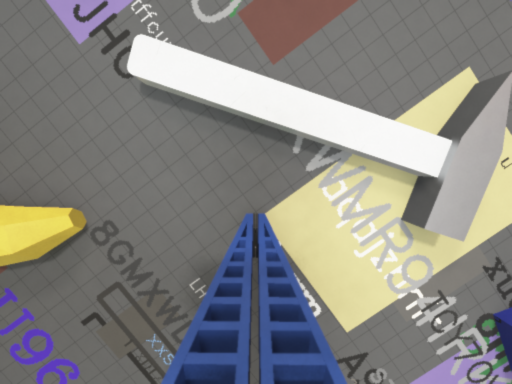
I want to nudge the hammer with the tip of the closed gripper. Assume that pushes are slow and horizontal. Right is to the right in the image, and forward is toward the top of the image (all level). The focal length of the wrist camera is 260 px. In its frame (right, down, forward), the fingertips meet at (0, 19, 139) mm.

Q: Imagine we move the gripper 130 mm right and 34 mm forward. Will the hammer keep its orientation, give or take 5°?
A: No
